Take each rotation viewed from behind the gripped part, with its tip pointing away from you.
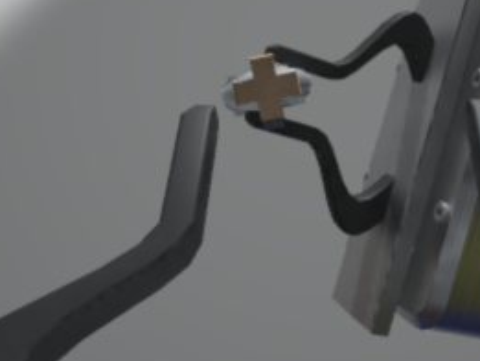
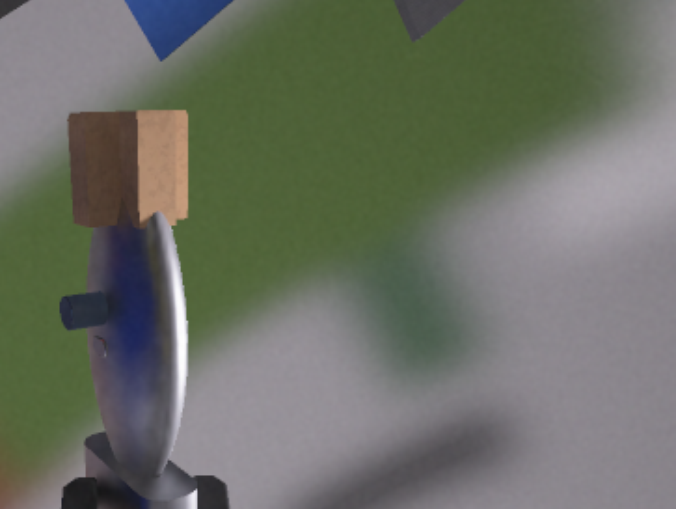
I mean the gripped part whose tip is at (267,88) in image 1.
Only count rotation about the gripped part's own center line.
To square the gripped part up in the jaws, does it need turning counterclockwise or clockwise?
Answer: Counterclockwise
